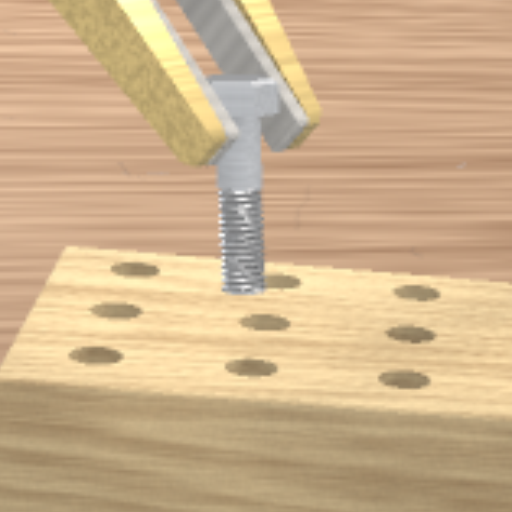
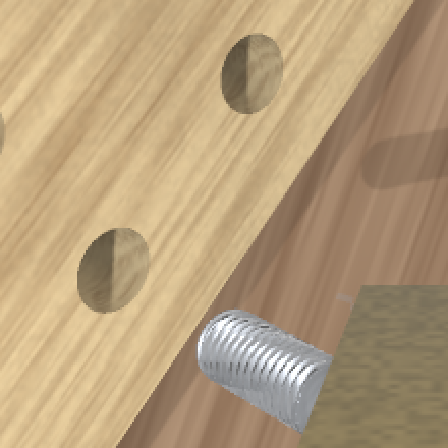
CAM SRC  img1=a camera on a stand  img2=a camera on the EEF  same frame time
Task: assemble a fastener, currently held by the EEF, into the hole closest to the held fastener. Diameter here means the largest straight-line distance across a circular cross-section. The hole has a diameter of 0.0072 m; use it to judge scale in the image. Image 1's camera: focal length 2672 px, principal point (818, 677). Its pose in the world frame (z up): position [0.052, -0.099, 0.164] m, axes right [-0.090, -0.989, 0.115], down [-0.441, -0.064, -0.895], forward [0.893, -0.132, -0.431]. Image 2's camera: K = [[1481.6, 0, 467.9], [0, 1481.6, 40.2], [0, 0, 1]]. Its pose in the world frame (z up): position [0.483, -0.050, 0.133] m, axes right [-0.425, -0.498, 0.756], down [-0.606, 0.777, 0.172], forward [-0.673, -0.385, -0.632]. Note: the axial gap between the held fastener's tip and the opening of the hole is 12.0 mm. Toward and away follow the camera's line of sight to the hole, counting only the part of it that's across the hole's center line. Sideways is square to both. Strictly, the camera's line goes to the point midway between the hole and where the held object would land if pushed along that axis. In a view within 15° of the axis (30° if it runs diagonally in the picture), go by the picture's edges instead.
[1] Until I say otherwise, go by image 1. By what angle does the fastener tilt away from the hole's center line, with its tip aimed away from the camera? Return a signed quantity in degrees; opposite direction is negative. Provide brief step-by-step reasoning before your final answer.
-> Tip at (244, 291)
20 mm back along its center line: (238, 139)
If it were straight, that would be at (247, 144)
The difference has a component of 5.8 px farther from the camera
At about 2.05 px/mm, that's 5.8 / 2.05 = 2.8 mm
Its rear end leans asin(2.8 / 20) = 8° that way, so its tip points closer to the camera
So: -8

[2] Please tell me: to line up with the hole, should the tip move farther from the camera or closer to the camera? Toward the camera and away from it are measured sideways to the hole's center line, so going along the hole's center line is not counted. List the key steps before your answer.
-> Image 1: tip at (244, 291), hole at (251, 367)
Image 2: tip at (227, 343), hole at (114, 270)
Let g be the gap along the axis, d the offset away from image 1's camera, and s the offset to the right in image 1
s ≈ -1.2 mm
In image 1 it looks 10.1 mm out along the axis: 0.94 g + 0.34 d = 10.1
In image 2 it looks 10.4 mm out along the axis: 0.65 g - 0.75 d + 0.09 s = 10.4
Solving: g = 12.0 mm, d = -3.6 mm
So: farther

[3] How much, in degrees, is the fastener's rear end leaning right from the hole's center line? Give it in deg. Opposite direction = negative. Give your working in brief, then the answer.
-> Tip at (244, 291)
20 mm back along its center line: (238, 139)
If it were straight, that would be at (247, 144)
The difference has a component of 10.0 px left
At about 7.88 px/mm, that's 10.0 / 7.88 = 1.3 mm
Its rear end leans asin(1.3 / 20) = 4° that way, so its tip points right
So: -4

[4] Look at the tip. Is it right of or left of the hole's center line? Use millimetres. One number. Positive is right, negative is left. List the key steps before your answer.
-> Tip at (244, 291), hole at (251, 367)
Gap along the axis ≈ 12.0 mm
Pushed straight in, it lands at (242, 376)
Its miss has a component of 9.0 px left
Scale that way ≈ 7.56 px/mm
Offset = 9.0 / 7.56 = 1.2 mm
So: -1.2

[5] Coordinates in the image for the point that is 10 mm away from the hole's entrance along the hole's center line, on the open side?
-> (253, 297)

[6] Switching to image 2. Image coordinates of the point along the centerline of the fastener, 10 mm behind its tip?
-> (299, 384)

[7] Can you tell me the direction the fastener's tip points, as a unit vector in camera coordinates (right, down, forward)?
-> [-0.65, -0.15, 0.74]

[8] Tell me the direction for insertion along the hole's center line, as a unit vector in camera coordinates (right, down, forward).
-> [-0.76, -0.17, 0.63]

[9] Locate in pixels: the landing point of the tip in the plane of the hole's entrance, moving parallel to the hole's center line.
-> (133, 300)

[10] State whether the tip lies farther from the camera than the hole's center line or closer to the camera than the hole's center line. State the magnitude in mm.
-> 3.4 mm farther

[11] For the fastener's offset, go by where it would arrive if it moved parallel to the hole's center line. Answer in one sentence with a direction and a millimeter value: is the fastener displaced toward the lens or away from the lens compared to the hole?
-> It is displaced 3.4 mm away from the lens.
